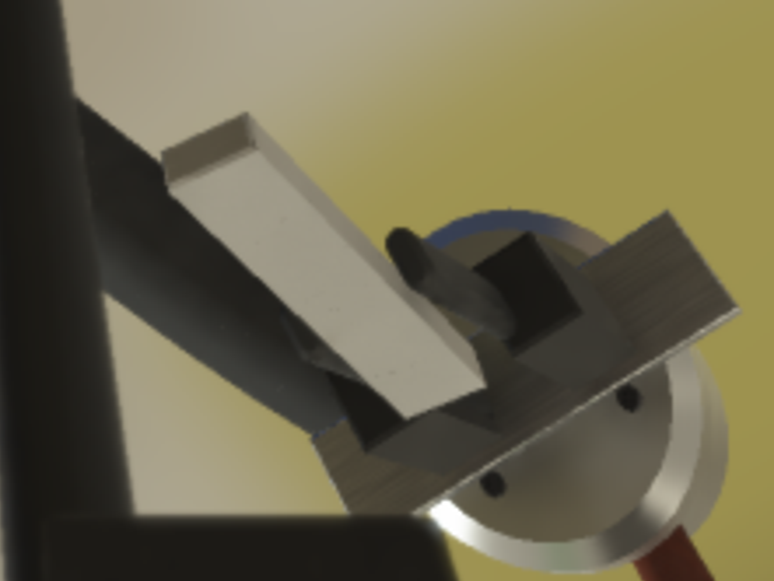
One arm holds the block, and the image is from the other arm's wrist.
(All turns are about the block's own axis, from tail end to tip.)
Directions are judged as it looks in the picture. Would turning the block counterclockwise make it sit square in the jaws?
yes

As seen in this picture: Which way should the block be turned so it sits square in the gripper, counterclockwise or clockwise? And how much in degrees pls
counterclockwise, 10°

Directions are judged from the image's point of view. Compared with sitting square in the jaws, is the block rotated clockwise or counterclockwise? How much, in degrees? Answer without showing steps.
clockwise, 10°

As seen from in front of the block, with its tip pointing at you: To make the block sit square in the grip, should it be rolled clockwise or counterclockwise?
counterclockwise
